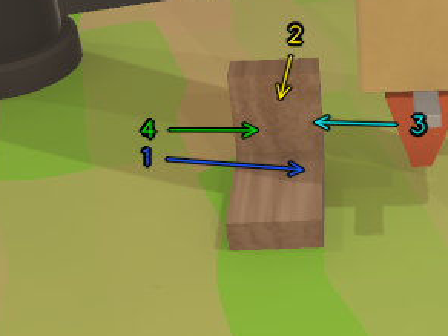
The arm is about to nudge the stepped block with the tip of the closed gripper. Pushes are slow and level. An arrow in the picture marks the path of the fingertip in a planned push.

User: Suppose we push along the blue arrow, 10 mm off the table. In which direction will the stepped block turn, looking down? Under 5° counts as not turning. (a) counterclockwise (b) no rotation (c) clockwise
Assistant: c
